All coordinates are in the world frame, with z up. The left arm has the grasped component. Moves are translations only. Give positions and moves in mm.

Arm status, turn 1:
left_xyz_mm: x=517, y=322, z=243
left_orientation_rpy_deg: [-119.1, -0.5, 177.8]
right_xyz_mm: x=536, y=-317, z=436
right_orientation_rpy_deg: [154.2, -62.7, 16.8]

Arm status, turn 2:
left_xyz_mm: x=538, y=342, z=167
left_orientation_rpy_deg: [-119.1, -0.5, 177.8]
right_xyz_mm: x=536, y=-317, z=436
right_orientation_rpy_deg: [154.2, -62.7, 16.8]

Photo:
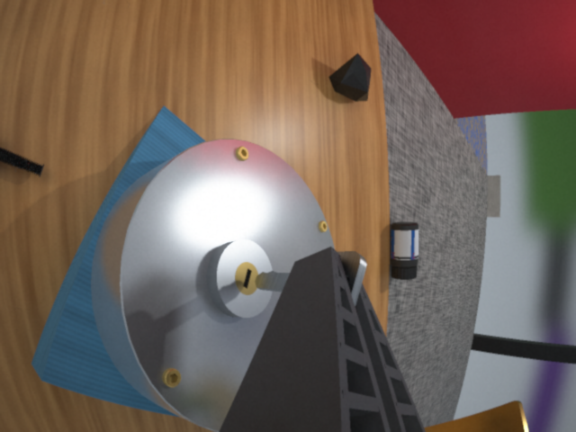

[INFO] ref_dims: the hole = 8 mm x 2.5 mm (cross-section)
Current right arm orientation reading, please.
[154.2, -62.7, 16.8]
